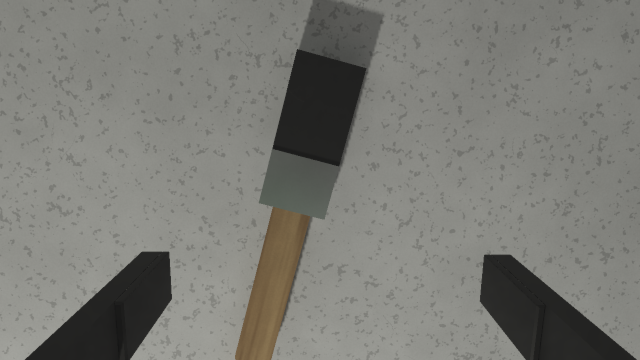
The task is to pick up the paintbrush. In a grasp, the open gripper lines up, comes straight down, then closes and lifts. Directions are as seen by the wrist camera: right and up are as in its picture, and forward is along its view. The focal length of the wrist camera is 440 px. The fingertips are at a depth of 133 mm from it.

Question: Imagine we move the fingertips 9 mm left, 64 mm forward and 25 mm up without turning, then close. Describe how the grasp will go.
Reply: The fingers miss it, and close on air.
